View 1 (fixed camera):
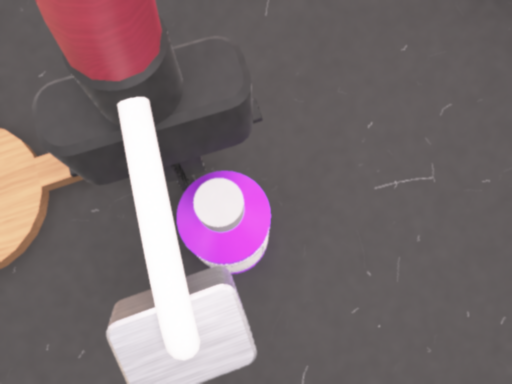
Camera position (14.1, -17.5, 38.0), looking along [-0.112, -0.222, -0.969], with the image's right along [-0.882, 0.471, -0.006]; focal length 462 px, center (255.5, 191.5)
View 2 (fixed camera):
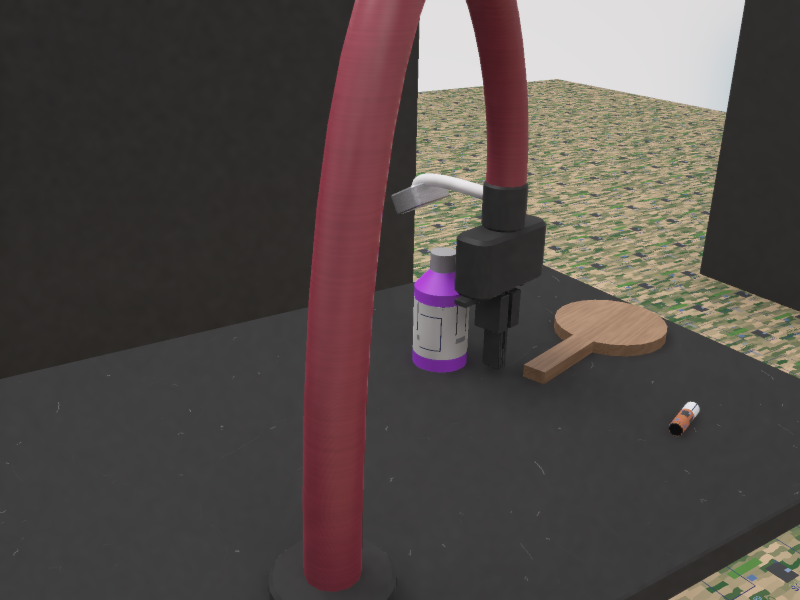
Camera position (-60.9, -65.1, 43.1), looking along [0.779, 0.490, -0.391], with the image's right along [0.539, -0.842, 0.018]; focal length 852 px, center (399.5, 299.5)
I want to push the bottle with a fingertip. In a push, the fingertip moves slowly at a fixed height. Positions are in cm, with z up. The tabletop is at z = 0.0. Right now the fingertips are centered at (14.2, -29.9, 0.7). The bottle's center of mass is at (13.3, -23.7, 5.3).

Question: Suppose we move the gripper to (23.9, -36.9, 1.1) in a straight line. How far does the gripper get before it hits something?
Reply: About 4.3 cm
